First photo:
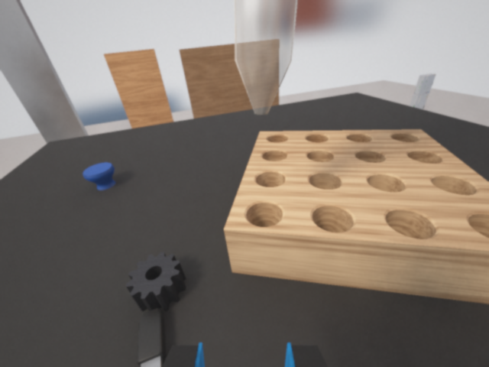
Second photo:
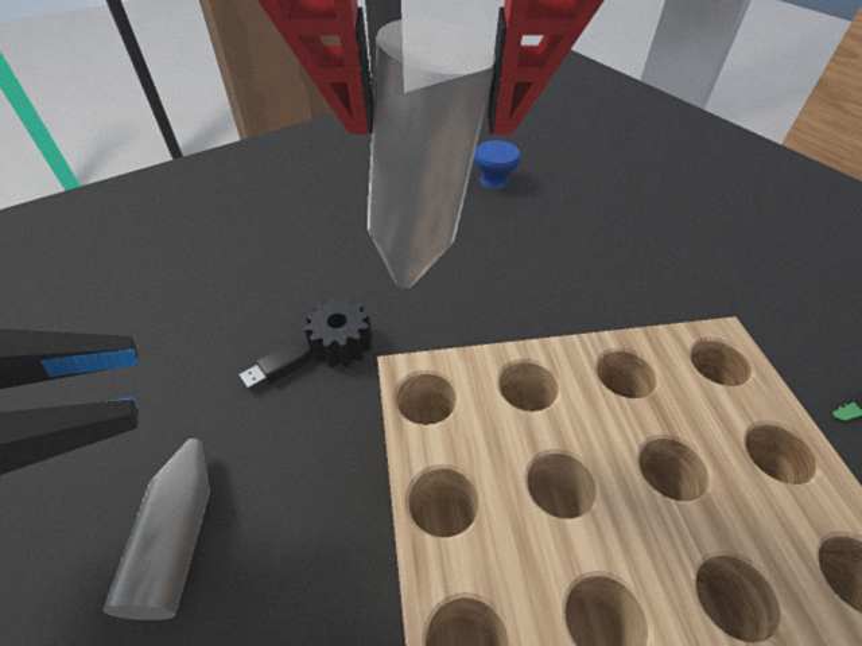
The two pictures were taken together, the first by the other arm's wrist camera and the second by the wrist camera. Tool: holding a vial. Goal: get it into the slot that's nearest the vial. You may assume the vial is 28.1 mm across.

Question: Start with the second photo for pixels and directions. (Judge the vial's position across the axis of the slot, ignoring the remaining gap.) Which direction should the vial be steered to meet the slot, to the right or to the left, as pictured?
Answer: It should be steered to the right.
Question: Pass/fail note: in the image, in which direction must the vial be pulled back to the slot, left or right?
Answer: Right
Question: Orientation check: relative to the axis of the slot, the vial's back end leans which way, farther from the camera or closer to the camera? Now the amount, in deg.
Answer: 3° closer
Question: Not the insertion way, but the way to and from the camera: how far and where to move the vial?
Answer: 3.0 mm farther from the camera
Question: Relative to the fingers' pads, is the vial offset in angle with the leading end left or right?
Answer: left
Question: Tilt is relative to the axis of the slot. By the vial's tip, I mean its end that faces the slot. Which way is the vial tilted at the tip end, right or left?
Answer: Left
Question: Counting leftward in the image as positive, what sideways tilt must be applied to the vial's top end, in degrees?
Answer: 7°
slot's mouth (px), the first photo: (264, 212)
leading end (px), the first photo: (261, 113)
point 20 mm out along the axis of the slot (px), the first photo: (263, 192)
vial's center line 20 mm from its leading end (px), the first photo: (262, 72)
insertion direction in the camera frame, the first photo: [0.08, 0.82, 0.56]
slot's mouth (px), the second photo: (426, 396)
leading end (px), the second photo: (404, 281)
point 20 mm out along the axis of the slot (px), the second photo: (426, 372)
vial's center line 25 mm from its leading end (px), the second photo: (411, 227)
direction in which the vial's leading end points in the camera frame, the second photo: [-0.14, 0.62, 0.77]
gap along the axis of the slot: 80.0 mm
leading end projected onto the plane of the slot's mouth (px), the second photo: (409, 402)
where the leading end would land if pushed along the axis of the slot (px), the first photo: (265, 220)
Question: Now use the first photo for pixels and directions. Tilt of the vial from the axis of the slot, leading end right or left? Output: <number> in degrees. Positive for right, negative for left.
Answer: -5
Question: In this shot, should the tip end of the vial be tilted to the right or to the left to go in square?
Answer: It should be tilted to the right.
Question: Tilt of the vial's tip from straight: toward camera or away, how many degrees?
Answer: Toward, 6°
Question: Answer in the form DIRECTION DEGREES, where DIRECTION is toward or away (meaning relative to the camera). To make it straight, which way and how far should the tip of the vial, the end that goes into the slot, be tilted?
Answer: away 6
